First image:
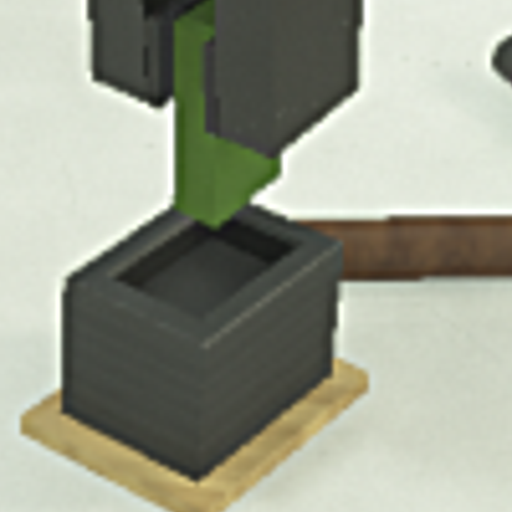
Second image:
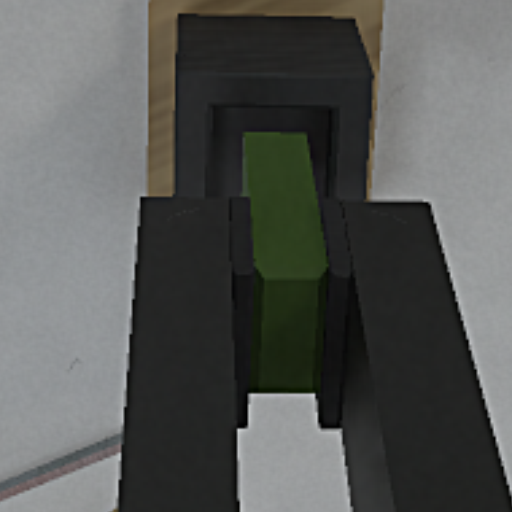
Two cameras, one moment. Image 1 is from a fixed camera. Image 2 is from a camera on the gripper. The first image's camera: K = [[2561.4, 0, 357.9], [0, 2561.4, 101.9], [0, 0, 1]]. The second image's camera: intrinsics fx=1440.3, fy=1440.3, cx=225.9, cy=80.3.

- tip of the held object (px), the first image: (227, 197)
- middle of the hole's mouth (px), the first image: (206, 257)
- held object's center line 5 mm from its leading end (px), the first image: (227, 168)
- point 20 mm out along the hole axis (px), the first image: (213, 135)
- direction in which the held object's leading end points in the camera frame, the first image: [-0.05, 0.83, 0.56]
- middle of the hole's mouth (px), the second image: (269, 194)
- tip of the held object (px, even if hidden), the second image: (272, 186)
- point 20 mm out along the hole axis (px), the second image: (278, 269)
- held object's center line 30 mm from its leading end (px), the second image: (287, 326)
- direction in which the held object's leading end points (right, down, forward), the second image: [-0.02, -0.40, 0.92]
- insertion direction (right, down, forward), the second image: [-0.02, -0.35, 0.94]
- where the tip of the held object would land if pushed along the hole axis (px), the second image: (269, 161)
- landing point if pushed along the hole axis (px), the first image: (224, 242)

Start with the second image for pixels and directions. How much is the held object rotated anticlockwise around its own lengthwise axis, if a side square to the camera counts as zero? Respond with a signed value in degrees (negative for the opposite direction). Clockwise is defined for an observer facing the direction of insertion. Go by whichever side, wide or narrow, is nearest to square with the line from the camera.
-8

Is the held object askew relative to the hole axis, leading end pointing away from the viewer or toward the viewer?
toward

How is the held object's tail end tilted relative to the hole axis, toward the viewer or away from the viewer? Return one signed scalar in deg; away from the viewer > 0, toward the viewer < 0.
3

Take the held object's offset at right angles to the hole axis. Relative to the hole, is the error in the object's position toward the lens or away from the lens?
Toward the lens

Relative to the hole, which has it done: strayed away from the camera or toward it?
toward

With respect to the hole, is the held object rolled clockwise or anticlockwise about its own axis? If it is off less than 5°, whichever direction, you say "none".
none

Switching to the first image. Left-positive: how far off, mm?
-2 mm

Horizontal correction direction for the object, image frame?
left

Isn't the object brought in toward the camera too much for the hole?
No

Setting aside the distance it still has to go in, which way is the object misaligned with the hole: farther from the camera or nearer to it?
Farther
